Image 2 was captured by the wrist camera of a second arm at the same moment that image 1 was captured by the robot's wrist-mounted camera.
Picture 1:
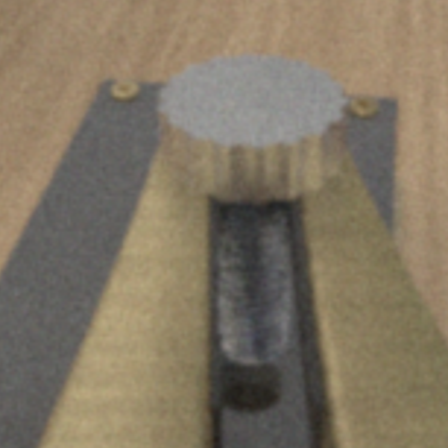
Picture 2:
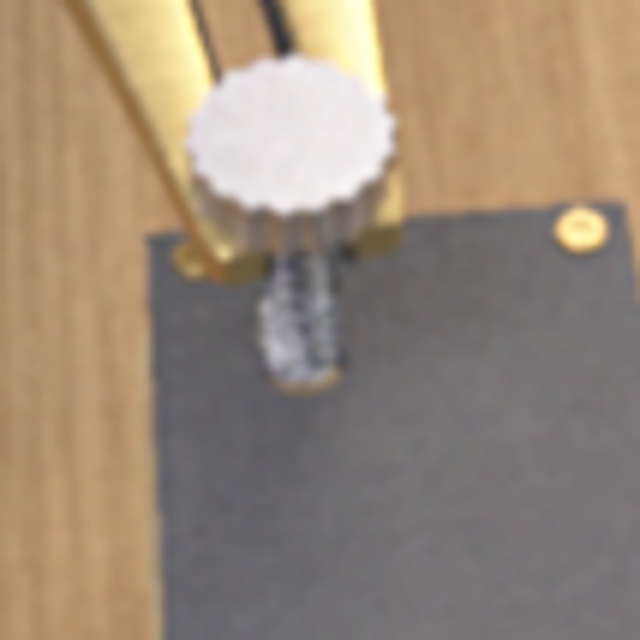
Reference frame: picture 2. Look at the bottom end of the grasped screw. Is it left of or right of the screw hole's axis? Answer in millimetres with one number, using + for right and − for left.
-0.2

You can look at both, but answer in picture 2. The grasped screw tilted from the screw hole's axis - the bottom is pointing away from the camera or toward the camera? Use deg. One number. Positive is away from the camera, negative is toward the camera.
1.7

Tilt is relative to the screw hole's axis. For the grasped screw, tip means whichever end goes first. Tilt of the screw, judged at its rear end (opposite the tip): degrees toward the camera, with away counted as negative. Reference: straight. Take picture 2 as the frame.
1.7°

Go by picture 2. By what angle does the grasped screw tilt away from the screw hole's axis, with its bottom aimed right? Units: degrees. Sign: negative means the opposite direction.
0.3

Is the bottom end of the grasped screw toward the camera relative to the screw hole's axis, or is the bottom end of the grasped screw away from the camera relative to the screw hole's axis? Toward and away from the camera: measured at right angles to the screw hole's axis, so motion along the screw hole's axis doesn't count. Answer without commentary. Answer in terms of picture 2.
Toward

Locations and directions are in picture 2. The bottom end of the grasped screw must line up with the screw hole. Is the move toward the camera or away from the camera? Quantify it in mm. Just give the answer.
2.8 mm away

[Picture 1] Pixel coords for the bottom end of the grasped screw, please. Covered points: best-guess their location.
[253, 341]

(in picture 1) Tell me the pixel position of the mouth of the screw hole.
[247, 384]

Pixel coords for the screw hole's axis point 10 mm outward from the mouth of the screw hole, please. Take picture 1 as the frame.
[246, 319]

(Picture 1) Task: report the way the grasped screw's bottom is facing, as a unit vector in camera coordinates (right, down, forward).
[0.03, 0.89, 0.45]

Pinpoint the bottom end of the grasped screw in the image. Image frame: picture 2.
[300, 355]

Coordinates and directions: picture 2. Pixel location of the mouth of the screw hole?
[303, 360]

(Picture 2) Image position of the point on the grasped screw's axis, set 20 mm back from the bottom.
[294, 224]

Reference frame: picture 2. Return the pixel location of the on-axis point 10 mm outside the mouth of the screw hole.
[300, 295]

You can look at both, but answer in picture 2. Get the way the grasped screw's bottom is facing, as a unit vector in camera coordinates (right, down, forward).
[0.05, 0.57, 0.82]

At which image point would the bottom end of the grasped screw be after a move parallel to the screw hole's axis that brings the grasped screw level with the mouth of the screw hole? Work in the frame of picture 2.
[301, 381]

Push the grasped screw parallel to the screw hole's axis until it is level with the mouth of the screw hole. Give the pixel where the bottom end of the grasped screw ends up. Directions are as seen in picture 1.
[253, 367]

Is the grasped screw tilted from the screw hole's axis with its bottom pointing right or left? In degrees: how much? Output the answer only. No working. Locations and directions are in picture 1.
0.6 degrees left
